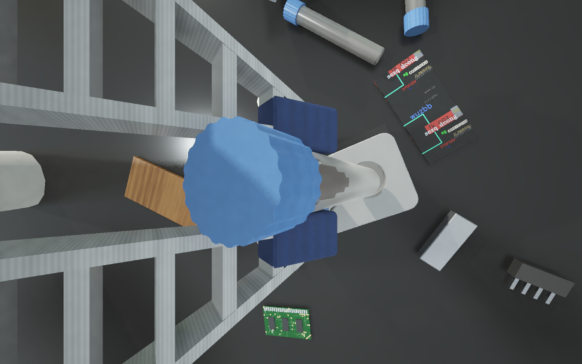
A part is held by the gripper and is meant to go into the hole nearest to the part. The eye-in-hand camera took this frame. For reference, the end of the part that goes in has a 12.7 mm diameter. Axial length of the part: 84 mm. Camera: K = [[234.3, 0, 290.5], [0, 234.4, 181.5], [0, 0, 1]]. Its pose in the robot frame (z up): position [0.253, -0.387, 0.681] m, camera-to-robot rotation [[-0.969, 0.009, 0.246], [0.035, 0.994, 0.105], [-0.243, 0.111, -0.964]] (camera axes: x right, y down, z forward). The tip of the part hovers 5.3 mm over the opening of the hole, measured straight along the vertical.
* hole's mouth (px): (367, 180)
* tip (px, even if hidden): (364, 182)
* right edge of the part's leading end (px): (378, 182)
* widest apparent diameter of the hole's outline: 37 px
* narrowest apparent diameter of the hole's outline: 35 px
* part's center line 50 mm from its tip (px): (325, 182)
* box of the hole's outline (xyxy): [348, 162, 386, 197]
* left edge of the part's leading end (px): (351, 181)
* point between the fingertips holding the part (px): (326, 181)
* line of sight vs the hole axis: 7 deg
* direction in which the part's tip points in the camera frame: [0.48, 0.00, 0.88]
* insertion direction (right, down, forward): [0.24, -0.11, 0.96]
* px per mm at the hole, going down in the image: 2.2
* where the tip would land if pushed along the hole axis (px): (364, 180)
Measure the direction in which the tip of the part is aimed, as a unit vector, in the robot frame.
[-0.25, 0.11, -0.96]
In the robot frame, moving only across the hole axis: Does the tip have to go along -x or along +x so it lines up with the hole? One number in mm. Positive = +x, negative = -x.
-1
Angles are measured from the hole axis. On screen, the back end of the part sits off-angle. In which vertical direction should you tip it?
Down
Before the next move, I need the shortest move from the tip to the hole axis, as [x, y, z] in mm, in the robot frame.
[-1.3, -0.3, 0.0]
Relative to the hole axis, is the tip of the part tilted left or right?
right
